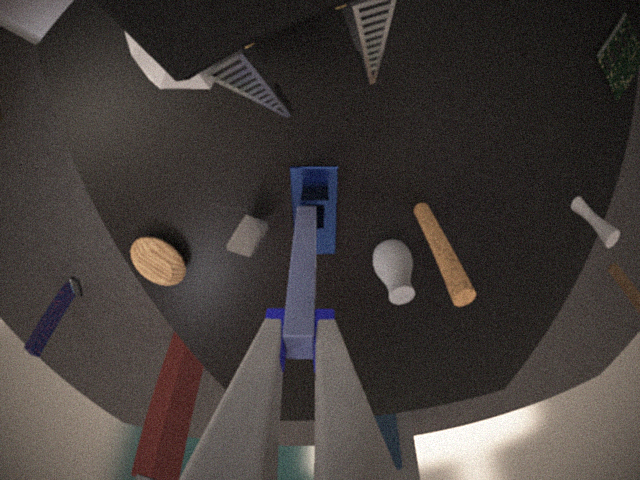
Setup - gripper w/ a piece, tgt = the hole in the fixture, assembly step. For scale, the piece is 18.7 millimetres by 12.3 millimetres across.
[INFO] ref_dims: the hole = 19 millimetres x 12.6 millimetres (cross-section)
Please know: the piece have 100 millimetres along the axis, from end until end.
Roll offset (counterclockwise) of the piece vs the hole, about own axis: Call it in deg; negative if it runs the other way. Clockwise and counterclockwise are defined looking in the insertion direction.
-0.2
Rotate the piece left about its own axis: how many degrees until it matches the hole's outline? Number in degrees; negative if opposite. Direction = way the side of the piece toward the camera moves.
0.2
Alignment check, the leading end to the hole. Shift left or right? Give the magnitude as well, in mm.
right, 5.2 mm
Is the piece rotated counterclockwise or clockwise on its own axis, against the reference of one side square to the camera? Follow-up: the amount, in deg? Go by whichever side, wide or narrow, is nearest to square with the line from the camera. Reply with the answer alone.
counterclockwise, 4.7°
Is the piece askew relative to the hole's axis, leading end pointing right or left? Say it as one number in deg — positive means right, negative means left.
0.0
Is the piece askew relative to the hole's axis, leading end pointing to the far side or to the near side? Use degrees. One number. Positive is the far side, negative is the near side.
0.0
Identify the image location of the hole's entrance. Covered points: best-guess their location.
(314, 216)
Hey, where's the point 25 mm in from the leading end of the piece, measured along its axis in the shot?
(305, 240)
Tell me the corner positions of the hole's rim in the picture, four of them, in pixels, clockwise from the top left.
(305, 204), (324, 204), (324, 228), (306, 228)
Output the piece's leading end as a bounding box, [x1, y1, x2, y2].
[298, 206, 315, 228]
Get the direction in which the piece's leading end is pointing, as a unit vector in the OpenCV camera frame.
[0.00, -0.60, 0.80]
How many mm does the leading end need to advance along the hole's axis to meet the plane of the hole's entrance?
1.4 mm
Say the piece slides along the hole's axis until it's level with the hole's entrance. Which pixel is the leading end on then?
(307, 216)
